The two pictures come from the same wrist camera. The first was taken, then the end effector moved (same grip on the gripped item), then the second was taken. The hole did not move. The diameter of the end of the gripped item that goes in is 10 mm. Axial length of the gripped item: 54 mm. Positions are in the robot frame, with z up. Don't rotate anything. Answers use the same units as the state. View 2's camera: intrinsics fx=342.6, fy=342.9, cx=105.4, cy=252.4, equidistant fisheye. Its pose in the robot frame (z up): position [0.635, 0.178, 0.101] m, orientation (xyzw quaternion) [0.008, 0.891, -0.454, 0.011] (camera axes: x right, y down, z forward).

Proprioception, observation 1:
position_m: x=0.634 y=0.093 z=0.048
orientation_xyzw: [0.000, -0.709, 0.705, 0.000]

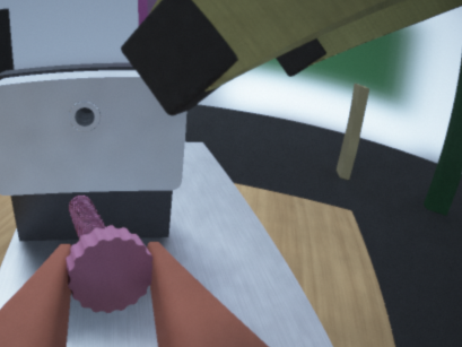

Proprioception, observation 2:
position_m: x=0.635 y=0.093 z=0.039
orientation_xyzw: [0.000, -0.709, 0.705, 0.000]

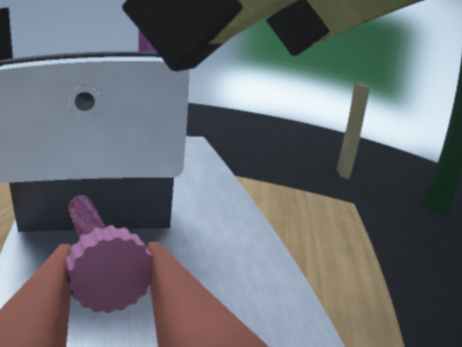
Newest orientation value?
[0.000, -0.709, 0.705, 0.000]
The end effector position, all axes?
x=0.635 y=0.093 z=0.039
